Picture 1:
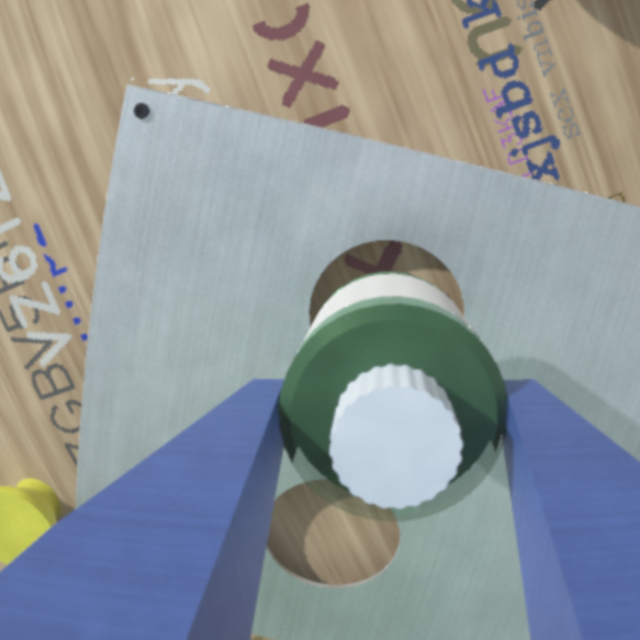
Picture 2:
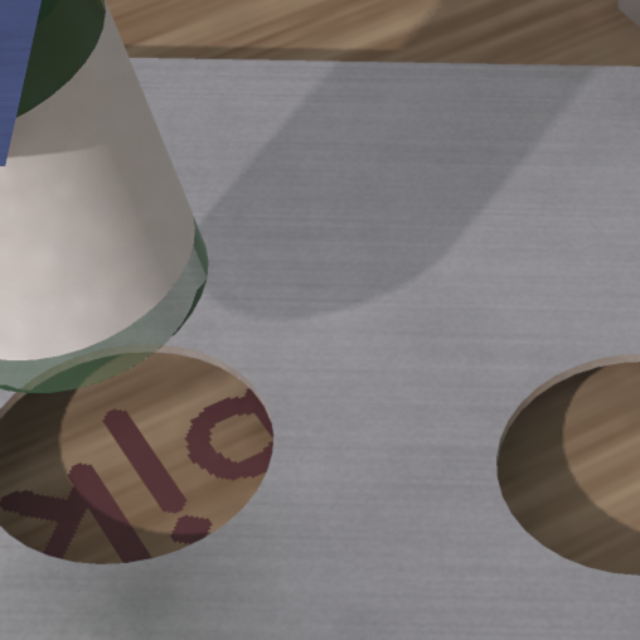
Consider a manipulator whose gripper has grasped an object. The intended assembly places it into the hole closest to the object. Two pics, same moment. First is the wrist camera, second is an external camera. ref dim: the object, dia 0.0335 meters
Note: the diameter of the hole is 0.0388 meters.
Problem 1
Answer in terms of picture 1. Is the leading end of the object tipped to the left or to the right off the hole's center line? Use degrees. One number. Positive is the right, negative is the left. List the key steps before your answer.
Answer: Leading end at x=389, y=349
50 mm back along its center line: x=393, y=415
If it were straight, that would be at x=388, y=466
The difference has a component of 4.7 px to the right
At about 6.81 px/mm, that's 4.7 / 6.81 = 0.7 mm
Its tail end leans asin(0.7 / 50) = 1° that way, so its leading end points to the left
Final answer: -1
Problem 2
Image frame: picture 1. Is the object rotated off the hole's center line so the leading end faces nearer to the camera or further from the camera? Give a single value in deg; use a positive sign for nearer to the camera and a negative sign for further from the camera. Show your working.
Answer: Leading end at x=389, y=349
50 mm back along its center line: x=393, y=415
If it were straight, that would be at x=388, y=466
The difference has a component of 48.4 px nearer to the camera
At about 5.92 px/mm, that's 48.4 / 5.92 = 8.2 mm
Its tail end leans asin(8.2 / 50) = 9° that way, so its leading end points further from the camera
Final answer: -9
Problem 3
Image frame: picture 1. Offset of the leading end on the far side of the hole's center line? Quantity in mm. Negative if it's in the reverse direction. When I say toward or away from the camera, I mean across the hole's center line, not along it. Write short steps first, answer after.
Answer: Picture 1: leading end at x=389, y=349, hole at x=386, y=316
Picture 2: leading end at x=82, y=302, hole at x=126, y=449
Let g be the gap along the axis, d the offset away from picture 1's camera, and s the offset to the right in picture 1
s ≈ 0.8 mm
In picture 1 it looks 7.0 mm out along the axis: 0.31 g + 0.95 d - 0.01 s = 7.0
In picture 2 it looks 19.0 mm out along the axis: 0.68 g - 0.08 d + 0.73 s = 19.0
Solving: g = 26.9 mm, d = -1.4 mm
Final answer: -1.4
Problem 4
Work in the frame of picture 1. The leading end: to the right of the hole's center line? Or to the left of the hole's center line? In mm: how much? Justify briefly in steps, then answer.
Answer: Leading end at x=389, y=349, hole at x=386, y=316
Gap along the axis ≈ 26.9 mm
Pushed straight in, it lands at x=389, y=310
Its miss has a component of 3.0 px to the right
Scale that way ≈ 4.05 px/mm
Offset = 3.0 / 4.05 = 0.7 mm
Final answer: 0.7 mm right
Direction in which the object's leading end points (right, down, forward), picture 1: [-0.03, -0.03, 1.00]
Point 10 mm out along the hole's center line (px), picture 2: x=114, y=398
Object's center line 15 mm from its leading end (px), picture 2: x=41, y=217
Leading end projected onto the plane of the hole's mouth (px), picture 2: x=114, y=447
